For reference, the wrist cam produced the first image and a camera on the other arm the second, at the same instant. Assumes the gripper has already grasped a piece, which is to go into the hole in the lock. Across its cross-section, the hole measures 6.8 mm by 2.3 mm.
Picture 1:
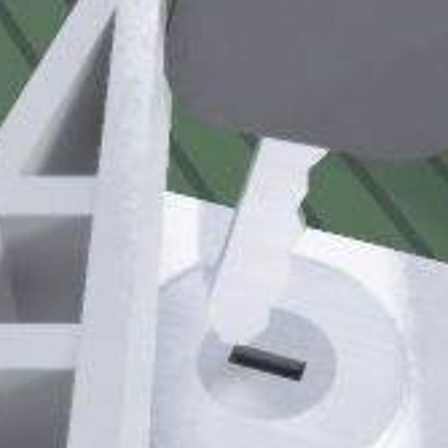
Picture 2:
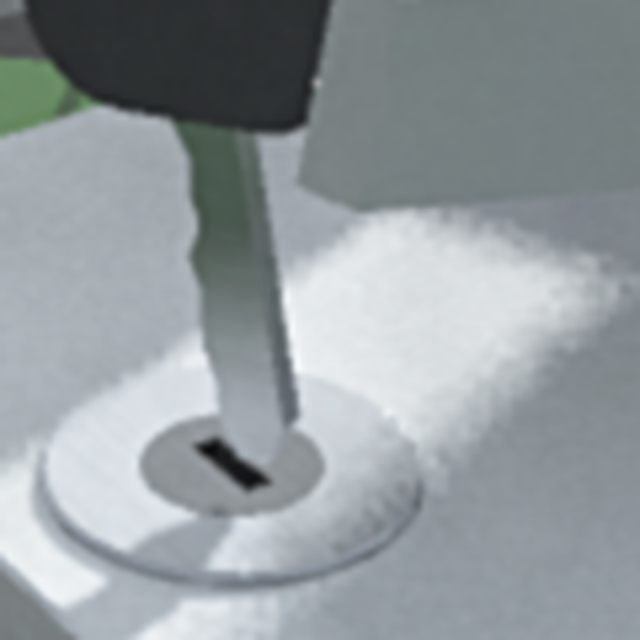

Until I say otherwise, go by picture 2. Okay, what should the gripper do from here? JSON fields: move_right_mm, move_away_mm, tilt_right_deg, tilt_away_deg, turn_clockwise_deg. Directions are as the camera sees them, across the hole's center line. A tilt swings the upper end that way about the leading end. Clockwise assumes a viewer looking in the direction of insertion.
{"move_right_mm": -1.9, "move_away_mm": 2.5, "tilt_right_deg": 10, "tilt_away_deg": -7, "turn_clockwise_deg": 17}
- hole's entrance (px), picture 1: [267, 362]
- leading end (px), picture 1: [233, 335]
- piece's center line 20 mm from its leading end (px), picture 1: [290, 172]
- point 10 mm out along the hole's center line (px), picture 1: [271, 284]
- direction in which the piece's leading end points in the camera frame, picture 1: [-0.26, 0.80, 0.54]
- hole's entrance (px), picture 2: [231, 464]
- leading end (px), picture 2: [260, 455]
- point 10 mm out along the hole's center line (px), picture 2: [234, 338]
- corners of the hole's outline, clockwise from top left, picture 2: [189, 446], [217, 436], [274, 483], [246, 493]
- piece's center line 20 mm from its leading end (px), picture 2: [215, 179]
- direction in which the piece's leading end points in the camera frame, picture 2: [0.21, 0.86, 0.46]
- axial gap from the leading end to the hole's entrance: 2.5 mm
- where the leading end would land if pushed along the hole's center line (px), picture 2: [260, 486]
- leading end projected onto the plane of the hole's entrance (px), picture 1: [232, 354]
